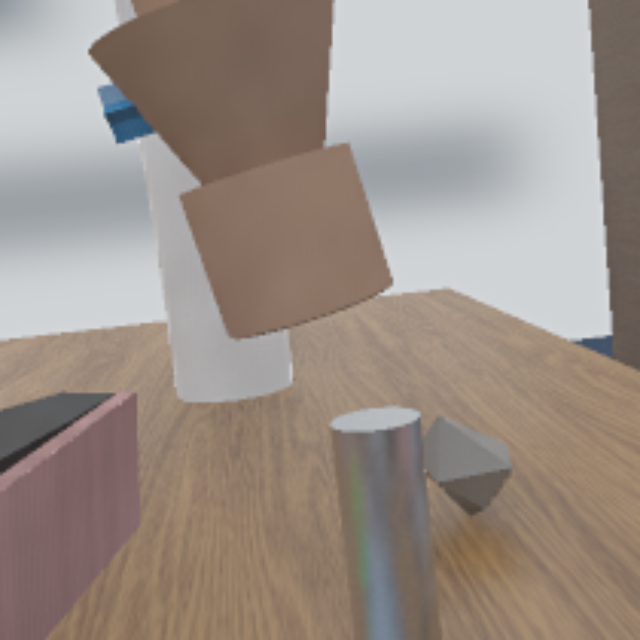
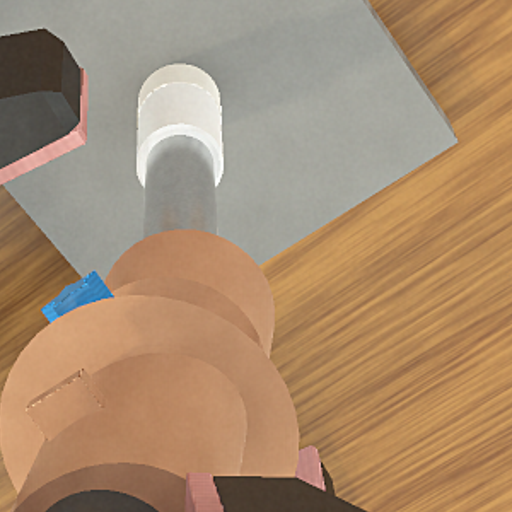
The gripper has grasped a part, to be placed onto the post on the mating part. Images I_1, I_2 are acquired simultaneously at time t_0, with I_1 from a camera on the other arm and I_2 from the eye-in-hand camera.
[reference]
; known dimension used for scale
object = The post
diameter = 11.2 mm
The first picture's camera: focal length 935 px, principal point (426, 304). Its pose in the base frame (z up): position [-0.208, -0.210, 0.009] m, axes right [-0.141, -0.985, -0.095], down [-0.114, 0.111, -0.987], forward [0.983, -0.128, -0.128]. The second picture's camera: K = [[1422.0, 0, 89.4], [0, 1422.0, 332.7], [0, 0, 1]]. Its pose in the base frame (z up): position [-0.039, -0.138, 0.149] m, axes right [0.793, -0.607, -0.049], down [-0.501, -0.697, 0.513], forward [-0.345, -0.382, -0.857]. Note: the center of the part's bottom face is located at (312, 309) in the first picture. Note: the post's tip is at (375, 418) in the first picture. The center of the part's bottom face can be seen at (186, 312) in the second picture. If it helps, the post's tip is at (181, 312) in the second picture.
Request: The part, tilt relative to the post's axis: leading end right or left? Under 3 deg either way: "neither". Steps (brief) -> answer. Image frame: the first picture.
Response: Leading end at (312, 309)
30 mm back along its center line: (233, 77)
If it were straight, that would be at (285, 68)
The difference has a component of 51.9 px left
At about 8.27 px/mm, that's 51.9 / 8.27 = 6.3 mm
Its back end leans asin(6.3 / 30) = 12° that way, so its leading end points right
Final answer: right

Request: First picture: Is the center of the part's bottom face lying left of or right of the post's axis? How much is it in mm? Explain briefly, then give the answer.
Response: Leading end at (312, 309), post at (375, 418)
Gap along the axis ≈ 13.8 mm
Pushed straight on, it lands at (324, 415)
Its miss has a component of 50.5 px left
Scale that way ≈ 7.96 px/mm
Offset = 50.5 / 7.96 = 6.3 mm
Final answer: 6.3 mm left

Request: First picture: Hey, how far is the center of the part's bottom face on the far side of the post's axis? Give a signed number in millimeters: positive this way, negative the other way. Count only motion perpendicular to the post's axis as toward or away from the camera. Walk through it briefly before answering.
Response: The first picture: leading end at (312, 309), post at (375, 418)
The second picture: leading end at (186, 312), post at (181, 312)
Let g be the gap along the axis, d the offset away from the first picture's camera, and s the offset to the right in the first picture
s ≈ -6.4 mm
In the first picture it looks 14.5 mm out along the axis: 0.97 g + 0.24 d + 0.01 s = 14.5
In the second picture it looks 0.6 mm across the axis (right is positive): 0.84 d + 0.54 s = 0.6
Solving: g = 13.8 mm, d = 4.8 mm
Final answer: 4.8
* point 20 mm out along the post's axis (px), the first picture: (358, 258)
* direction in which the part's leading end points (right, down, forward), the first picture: [0.30, 0.94, 0.15]
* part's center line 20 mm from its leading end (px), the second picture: (167, 374)
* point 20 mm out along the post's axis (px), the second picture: (182, 393)
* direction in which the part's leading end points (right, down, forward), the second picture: [0.17, -0.35, 0.92]
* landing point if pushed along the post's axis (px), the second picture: (185, 260)

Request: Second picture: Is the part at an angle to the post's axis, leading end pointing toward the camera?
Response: no

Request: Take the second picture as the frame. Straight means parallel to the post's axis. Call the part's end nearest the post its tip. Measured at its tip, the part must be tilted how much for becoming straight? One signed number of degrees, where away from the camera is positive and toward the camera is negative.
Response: -10°
